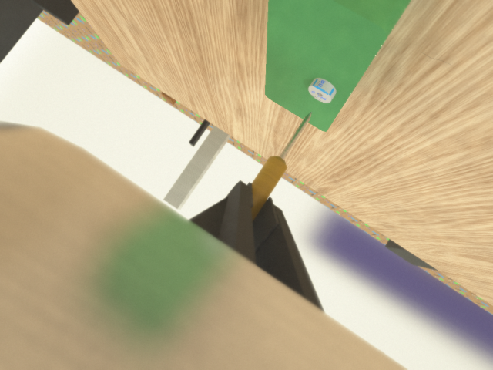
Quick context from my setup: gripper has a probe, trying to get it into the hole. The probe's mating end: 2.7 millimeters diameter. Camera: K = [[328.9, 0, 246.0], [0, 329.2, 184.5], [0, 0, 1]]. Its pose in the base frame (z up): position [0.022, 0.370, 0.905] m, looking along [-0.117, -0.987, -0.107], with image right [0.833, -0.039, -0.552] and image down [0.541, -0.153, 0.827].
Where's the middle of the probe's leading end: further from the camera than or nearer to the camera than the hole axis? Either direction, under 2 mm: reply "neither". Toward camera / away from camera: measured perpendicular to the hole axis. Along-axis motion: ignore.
neither

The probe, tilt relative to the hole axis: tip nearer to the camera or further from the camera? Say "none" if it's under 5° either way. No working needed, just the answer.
further

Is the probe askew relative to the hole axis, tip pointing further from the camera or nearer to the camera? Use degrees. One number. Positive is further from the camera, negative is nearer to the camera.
6.4

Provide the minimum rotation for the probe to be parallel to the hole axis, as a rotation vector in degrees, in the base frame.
[6, -1, 0]

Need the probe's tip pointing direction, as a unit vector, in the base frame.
[-0.01, -0.11, -0.99]

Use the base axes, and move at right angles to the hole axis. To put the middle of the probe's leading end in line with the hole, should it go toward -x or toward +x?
-x
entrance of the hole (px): [319, 94]
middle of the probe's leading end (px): [311, 111]
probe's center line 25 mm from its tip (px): [285, 152]
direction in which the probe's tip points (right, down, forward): [0.55, -0.81, 0.22]
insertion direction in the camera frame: [0.55, -0.83, 0.11]
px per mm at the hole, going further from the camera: 0.9

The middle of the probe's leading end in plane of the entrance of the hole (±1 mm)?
no
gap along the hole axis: 0.9 cm
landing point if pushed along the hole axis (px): [321, 96]
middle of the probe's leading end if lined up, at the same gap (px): [309, 109]
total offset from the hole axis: 0.1 cm
